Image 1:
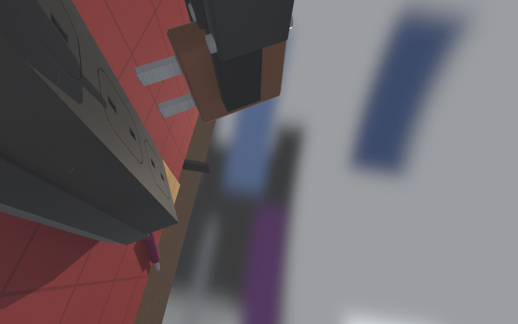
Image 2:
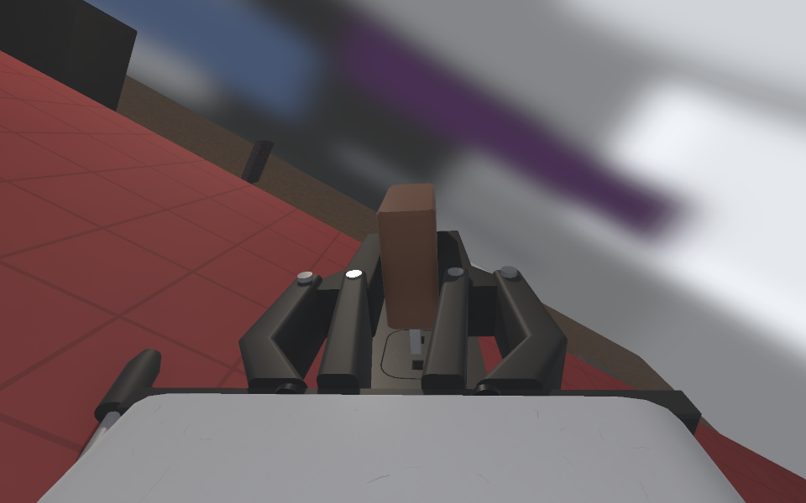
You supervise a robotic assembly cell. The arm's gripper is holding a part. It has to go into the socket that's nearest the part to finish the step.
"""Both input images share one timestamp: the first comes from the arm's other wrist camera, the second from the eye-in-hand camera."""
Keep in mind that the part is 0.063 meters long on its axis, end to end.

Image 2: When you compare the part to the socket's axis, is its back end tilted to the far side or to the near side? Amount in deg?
7 degrees to the near side
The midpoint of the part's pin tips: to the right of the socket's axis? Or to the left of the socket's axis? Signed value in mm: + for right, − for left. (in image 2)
-1
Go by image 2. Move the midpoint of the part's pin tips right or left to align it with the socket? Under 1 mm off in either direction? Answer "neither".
neither
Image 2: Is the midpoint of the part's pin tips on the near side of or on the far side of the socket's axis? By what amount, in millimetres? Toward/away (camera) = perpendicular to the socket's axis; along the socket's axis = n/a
11 mm to the near side
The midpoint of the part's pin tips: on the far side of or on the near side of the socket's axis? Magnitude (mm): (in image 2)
11 mm to the near side
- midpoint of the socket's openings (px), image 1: [123, 120]
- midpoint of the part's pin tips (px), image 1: [150, 96]
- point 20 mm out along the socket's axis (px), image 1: [166, 110]
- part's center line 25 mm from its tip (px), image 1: [203, 78]
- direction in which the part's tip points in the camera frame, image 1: [-0.91, 0.38, -0.17]
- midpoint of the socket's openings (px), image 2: [418, 351]
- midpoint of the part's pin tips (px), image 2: [417, 334]
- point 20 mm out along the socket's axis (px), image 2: [418, 314]
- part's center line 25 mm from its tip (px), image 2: [414, 285]
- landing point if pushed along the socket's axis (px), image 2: [417, 364]
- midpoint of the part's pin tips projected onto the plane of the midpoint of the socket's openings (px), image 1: [112, 104]
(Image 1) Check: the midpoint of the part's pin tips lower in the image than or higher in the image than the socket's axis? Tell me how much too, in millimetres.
8 mm higher
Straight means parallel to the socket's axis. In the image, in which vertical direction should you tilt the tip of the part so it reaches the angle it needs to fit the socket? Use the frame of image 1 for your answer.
Up
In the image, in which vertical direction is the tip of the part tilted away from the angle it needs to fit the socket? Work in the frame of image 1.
Down
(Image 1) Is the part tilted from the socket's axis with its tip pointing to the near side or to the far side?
far side
